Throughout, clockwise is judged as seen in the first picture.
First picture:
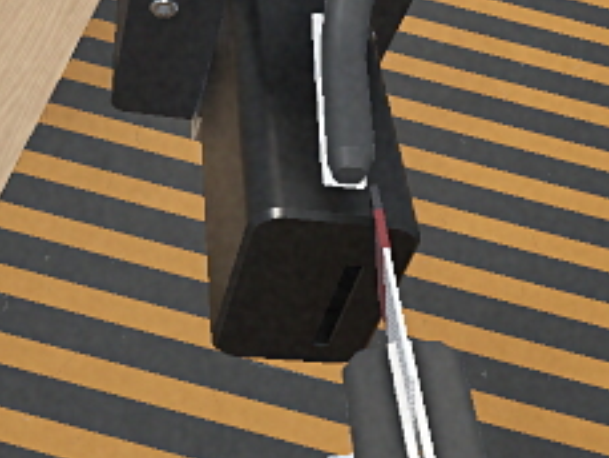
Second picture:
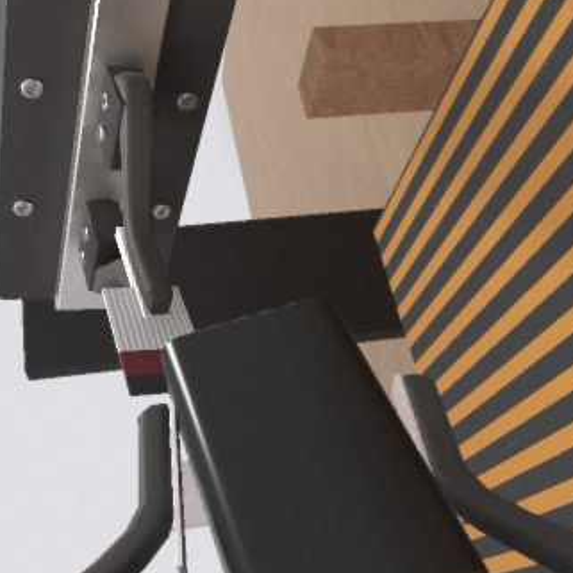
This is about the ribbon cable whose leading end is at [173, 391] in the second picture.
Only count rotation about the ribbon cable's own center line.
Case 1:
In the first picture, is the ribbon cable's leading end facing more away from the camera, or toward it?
away
